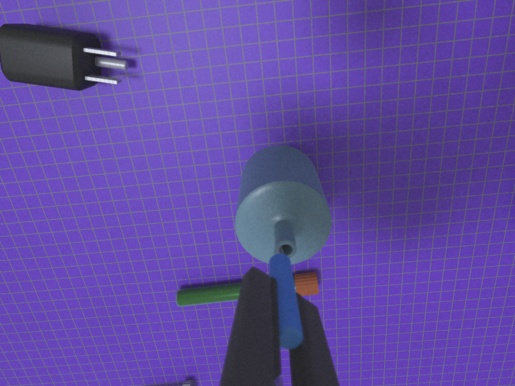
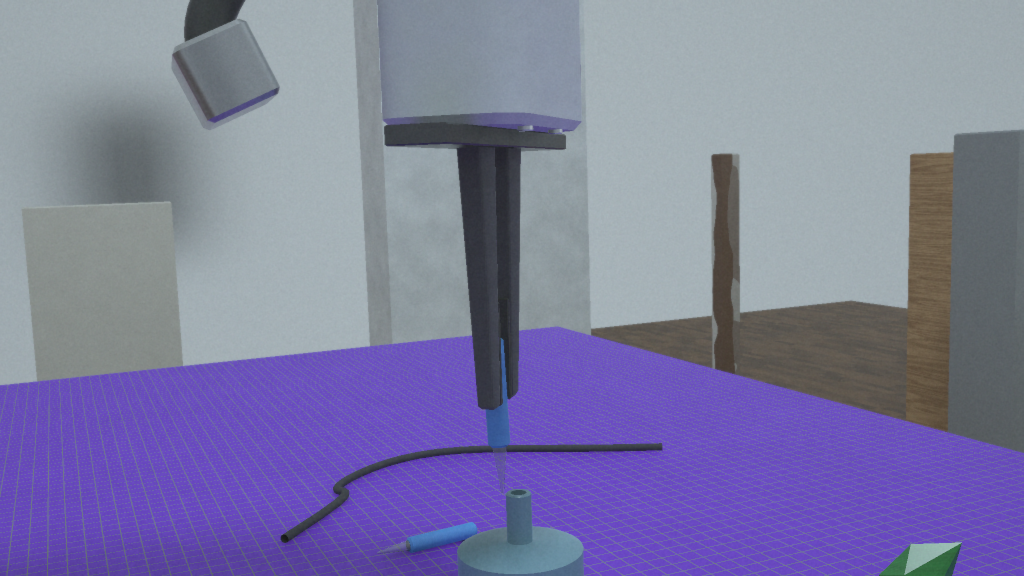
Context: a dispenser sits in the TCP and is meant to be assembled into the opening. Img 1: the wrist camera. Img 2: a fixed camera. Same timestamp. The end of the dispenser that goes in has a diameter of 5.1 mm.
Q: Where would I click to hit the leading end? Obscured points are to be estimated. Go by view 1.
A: [276, 237]

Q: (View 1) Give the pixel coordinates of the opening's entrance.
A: [285, 250]

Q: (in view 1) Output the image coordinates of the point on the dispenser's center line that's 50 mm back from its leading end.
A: [287, 327]

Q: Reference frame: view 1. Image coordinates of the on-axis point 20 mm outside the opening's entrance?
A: [288, 280]

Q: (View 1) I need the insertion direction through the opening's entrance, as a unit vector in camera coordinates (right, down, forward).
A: [0.01, -0.41, 0.91]

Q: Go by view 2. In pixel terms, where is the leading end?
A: [502, 492]

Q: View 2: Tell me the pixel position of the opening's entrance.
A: [518, 492]

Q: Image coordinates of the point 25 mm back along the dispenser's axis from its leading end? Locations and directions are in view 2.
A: [497, 422]

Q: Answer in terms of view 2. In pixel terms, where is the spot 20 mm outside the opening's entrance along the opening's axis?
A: [516, 437]

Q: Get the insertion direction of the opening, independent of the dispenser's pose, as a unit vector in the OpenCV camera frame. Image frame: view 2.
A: [0.03, 0.99, 0.12]

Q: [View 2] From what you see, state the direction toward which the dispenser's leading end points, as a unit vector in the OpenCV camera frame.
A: [0.07, 0.99, 0.10]

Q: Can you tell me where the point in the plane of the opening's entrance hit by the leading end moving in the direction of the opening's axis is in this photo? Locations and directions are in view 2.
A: [502, 498]

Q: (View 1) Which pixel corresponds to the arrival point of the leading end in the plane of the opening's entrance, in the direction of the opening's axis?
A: [276, 235]

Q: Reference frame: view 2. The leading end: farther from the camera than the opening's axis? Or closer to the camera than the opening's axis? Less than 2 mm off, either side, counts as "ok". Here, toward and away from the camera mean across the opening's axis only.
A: Closer

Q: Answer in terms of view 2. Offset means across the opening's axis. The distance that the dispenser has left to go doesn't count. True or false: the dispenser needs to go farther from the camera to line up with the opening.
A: True

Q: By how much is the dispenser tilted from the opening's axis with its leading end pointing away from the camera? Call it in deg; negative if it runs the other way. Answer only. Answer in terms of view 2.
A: -1

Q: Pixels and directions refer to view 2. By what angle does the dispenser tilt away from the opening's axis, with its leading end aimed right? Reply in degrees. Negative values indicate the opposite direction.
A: 2

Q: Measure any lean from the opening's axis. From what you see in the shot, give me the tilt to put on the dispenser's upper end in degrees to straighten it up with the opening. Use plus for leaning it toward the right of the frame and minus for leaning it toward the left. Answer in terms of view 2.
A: 2°

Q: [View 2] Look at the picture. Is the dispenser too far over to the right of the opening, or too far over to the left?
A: left

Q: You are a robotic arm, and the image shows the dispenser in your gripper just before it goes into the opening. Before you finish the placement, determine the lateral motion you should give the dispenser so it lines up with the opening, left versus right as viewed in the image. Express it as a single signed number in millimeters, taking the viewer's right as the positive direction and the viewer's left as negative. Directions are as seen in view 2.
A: +5.6 mm

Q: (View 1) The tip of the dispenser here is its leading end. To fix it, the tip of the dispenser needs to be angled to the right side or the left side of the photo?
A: It needs to be angled to the right side.

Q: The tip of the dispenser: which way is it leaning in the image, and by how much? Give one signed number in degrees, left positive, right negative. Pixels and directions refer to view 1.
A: 2°

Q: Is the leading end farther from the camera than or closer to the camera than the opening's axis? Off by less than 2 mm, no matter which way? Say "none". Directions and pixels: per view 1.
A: Closer

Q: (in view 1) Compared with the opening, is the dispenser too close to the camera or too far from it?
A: Too close
